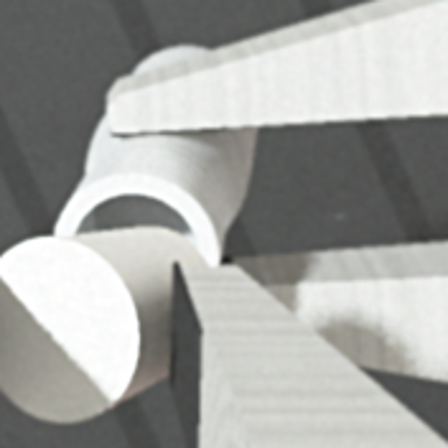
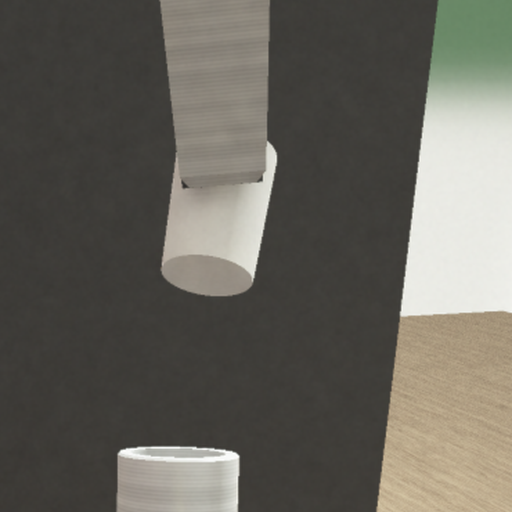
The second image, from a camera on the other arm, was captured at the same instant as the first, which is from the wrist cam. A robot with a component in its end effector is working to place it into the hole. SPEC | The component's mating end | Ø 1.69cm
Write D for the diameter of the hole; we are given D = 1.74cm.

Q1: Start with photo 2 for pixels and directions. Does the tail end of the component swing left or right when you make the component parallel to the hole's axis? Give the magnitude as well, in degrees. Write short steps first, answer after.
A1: Leading end at (206, 276)
10 mm back along its center line: (215, 224)
If it were straight, that would be at (208, 217)
The difference has a component of 7.7 px right
At about 5.8 px/mm, that's 7.7 / 5.8 = 1.3 mm
Its tail end leans asin(1.3 / 10) = 7° that way, so its leading end points left
=> 7° left
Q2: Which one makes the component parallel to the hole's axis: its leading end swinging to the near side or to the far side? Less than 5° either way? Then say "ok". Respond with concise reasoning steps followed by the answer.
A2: If it were straight, the component would be seen about 96° from end-on
It's seen about 115° from end-on
Its tail end leans 115 - 96 = 19° to the far side, so its leading end points to the near side
=> far side
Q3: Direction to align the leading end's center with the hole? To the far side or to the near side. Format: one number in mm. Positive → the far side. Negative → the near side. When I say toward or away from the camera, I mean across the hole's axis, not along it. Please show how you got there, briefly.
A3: Photo 2: leading end at (206, 276), hole at (178, 452)
Photo 1: leading end at (154, 298), hole at (135, 256)
Let g be the gap along the axis, d the offset away from photo 2's camera, and s the offset to the right in photo 2
s ≈ 4.3 mm
In photo 2 it looks 30.4 mm out along the axis: 0.99 g + 0.1 d = 30.4
In photo 1 it looks 3.6 mm across the axis (right is positive): -0.94 d - 0.33 s = 3.6
Solving: g = 31.2 mm, d = -5.3 mm
=> 5.3
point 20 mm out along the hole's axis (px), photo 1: (117, 302)
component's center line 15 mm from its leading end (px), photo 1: (94, 317)
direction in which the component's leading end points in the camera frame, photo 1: [0.51, 0.06, 0.86]
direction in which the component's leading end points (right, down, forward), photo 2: [-0.17, 0.95, -0.26]
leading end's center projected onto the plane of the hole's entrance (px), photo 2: (202, 456)
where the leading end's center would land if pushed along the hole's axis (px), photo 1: (176, 226)
